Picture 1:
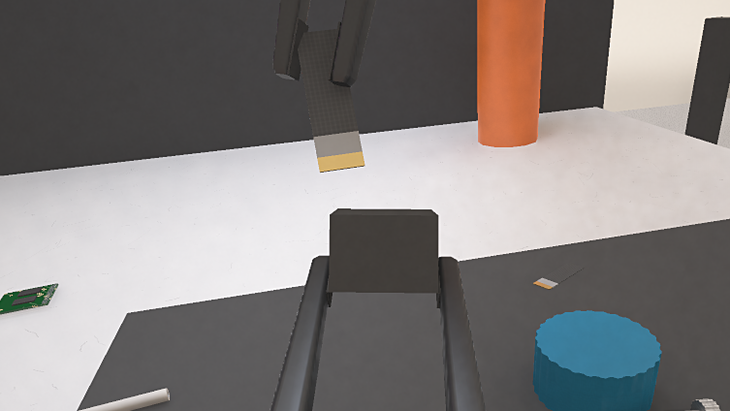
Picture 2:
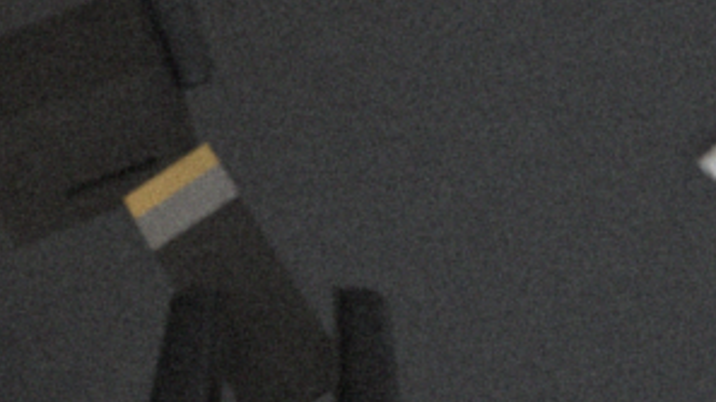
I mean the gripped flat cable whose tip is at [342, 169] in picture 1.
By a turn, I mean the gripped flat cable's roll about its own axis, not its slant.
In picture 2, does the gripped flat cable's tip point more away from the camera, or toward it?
away

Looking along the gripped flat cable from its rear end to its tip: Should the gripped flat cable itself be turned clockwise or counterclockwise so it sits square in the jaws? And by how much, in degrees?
clockwise, 23.3 deg

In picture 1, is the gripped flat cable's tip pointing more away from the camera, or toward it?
toward
